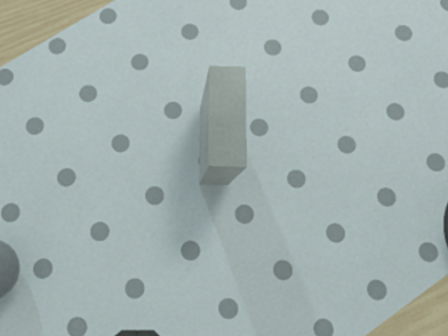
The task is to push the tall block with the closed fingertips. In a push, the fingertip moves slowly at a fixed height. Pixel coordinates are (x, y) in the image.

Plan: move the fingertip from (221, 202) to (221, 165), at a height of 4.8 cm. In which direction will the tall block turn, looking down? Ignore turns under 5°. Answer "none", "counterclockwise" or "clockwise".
none
